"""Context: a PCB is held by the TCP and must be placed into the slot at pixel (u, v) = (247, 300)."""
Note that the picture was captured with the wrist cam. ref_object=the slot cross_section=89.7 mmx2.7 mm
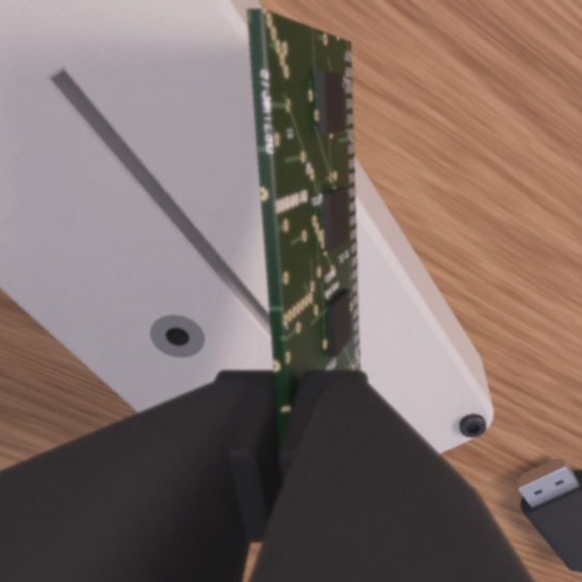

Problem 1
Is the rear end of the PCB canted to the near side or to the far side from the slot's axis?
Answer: near side
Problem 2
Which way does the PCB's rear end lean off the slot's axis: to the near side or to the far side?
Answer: near side
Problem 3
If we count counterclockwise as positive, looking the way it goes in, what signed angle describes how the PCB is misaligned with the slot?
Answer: -28°
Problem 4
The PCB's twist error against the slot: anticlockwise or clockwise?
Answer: The twist error is clockwise.
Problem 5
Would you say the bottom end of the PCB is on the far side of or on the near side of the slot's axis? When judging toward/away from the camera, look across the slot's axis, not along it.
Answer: near side
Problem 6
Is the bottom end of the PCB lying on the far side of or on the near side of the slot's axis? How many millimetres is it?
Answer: 6.8 mm to the near side
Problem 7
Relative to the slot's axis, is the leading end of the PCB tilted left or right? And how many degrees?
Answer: 15° right
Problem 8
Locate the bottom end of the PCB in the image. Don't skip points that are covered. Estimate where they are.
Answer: x=355, y=346
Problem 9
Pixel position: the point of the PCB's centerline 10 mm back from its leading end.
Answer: x=340, y=367
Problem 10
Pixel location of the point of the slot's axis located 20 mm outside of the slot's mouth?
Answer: x=233, y=367
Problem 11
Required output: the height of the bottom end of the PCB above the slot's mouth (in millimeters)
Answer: 20.3
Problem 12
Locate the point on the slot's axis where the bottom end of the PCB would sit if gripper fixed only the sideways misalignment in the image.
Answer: x=233, y=369
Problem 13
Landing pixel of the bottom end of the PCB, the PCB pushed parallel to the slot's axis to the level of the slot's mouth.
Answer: x=354, y=280
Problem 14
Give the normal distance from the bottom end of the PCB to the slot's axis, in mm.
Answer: 19.9
